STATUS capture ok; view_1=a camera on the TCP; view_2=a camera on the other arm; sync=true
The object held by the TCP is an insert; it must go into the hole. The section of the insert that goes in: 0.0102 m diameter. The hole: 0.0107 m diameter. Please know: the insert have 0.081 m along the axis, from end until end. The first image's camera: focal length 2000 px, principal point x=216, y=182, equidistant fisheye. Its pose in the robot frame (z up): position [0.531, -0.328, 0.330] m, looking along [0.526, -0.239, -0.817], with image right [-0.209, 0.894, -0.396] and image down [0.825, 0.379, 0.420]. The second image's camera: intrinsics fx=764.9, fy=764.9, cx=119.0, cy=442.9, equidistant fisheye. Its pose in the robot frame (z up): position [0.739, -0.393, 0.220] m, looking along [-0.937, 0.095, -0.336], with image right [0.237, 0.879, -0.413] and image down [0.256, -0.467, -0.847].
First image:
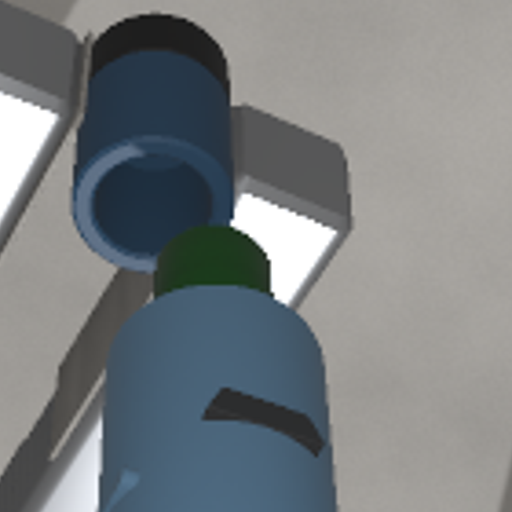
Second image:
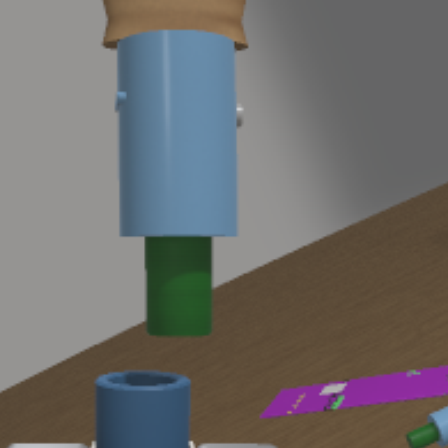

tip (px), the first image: x=213, y=270
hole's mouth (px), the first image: x=153, y=208
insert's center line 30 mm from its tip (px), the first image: x=217, y=497
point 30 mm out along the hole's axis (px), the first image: x=149, y=423
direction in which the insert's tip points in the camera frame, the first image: [-0.01, -0.53, 0.85]
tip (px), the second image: x=179, y=333
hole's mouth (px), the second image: x=142, y=378
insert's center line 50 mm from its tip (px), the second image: x=174, y=12
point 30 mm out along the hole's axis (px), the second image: x=142, y=181
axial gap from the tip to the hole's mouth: 7.0 mm
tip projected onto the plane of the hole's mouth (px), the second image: x=178, y=378
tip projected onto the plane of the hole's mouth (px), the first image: x=212, y=226

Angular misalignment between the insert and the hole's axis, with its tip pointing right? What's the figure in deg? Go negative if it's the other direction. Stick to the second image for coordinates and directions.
1

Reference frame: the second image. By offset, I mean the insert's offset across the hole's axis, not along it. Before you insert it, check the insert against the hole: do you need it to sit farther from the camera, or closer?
Closer

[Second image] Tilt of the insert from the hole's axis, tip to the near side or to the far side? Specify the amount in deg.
near side, 1 deg

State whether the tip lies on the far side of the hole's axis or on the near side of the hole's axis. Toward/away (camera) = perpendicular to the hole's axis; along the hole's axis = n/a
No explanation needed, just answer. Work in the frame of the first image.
far side

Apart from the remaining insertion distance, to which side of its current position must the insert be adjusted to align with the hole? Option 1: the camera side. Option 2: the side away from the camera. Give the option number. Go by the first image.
1

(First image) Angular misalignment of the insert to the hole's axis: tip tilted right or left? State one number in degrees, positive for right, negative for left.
0
